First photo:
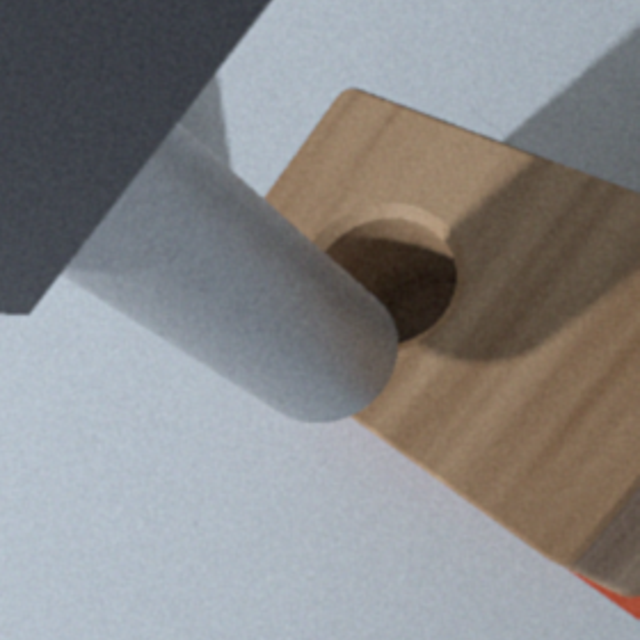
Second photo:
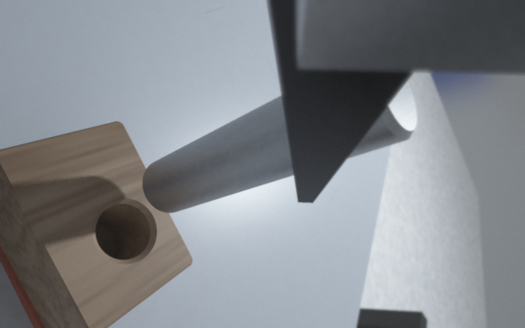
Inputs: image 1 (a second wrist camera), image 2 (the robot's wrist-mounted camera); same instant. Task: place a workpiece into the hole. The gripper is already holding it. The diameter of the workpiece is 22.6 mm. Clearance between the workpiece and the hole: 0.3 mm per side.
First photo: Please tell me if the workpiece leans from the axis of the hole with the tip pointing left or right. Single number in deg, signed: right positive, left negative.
0
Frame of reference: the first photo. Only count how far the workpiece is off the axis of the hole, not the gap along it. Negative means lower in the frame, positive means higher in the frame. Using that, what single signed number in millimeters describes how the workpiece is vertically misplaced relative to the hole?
-16.7 mm
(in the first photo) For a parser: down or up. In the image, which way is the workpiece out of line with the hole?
down
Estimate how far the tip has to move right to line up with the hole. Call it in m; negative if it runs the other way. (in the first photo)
0.0065
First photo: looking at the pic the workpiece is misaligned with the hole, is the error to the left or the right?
to the left
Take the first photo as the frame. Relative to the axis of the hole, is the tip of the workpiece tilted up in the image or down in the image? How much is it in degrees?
down, 4°
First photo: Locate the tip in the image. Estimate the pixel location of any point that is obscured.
(324, 354)
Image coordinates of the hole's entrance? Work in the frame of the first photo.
(376, 277)
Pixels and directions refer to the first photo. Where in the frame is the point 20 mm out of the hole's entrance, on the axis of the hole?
(326, 235)
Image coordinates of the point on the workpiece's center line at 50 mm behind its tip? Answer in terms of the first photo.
(142, 218)
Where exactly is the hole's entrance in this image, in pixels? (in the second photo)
(126, 230)
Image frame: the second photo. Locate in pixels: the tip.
(166, 186)
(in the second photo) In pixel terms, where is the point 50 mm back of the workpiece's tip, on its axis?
(248, 152)
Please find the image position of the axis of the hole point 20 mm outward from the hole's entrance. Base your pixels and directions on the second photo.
(151, 219)
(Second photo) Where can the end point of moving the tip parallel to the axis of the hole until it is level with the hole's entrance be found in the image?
(147, 196)
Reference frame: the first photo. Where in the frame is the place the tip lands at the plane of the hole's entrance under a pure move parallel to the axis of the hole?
(364, 380)
